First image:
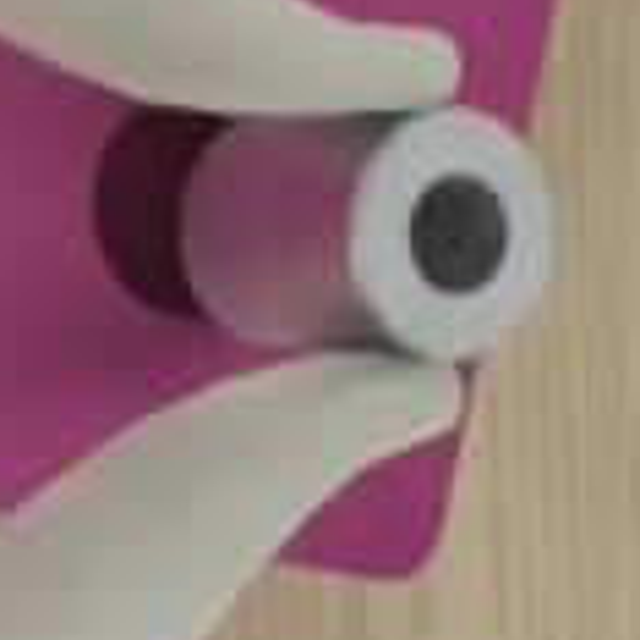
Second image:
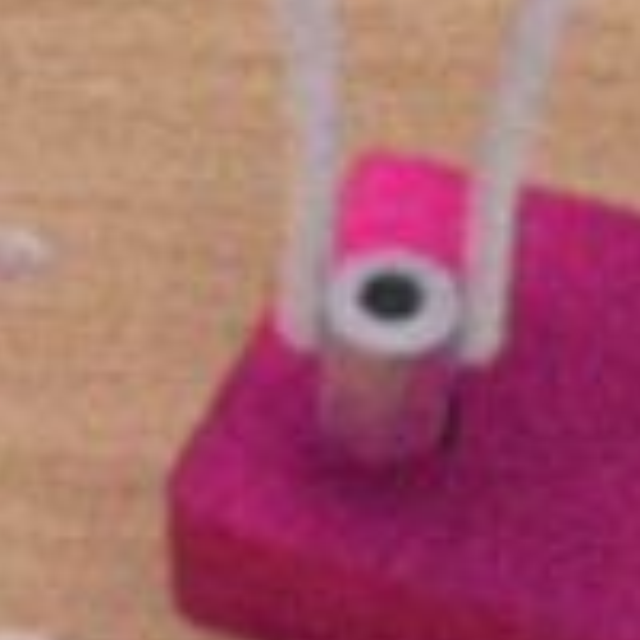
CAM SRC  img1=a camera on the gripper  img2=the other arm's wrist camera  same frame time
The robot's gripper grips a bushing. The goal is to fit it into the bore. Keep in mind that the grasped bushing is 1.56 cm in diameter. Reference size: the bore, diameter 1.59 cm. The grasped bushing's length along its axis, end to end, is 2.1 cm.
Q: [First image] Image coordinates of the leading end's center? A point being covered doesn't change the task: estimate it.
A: (280, 228)
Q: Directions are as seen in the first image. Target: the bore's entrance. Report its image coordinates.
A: (201, 202)
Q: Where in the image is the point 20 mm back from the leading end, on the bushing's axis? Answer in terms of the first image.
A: (449, 233)
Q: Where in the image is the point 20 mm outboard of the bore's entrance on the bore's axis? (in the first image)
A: (337, 211)
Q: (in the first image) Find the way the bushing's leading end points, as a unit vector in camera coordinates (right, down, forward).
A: [-0.63, 0.02, 0.77]
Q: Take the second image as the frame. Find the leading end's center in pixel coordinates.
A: (382, 411)
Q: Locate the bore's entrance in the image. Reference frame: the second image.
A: (397, 410)
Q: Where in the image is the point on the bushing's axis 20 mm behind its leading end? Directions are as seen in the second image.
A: (391, 303)
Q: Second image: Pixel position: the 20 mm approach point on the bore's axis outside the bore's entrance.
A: (406, 295)
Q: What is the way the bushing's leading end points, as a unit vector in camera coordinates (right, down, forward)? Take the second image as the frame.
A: [0.04, 0.62, 0.78]
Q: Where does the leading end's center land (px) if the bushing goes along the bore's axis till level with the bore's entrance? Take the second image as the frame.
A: (381, 432)
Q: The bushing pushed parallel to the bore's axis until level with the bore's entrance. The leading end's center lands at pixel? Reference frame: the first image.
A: (255, 226)
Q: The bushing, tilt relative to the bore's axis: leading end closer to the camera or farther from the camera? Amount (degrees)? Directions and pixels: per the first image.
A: Closer, 5 degrees
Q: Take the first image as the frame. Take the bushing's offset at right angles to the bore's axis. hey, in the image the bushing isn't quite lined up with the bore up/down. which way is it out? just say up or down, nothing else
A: down
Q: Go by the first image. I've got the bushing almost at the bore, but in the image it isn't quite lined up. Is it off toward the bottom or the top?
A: bottom
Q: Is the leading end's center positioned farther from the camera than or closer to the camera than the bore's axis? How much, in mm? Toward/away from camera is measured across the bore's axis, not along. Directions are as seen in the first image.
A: Farther, 4.2 mm
